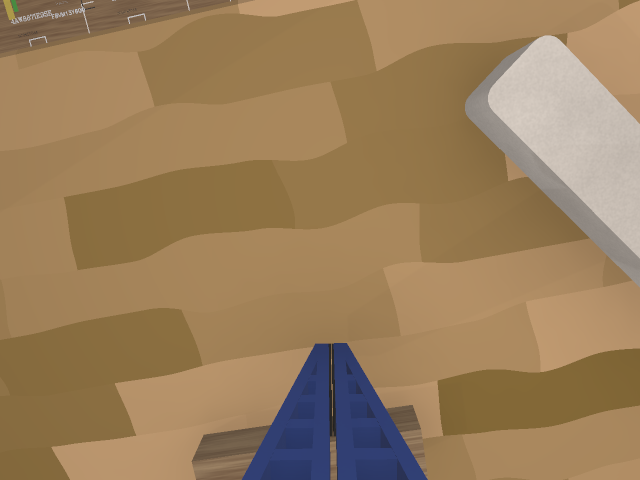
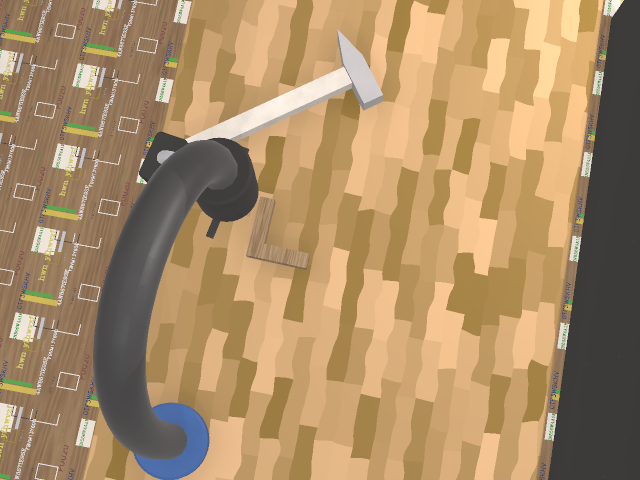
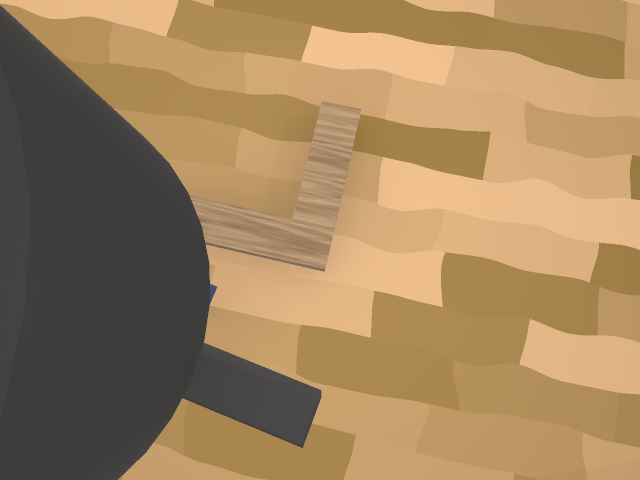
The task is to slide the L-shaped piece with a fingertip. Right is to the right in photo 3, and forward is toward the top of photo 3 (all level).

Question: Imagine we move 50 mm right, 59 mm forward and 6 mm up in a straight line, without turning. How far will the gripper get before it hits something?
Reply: About 19 mm
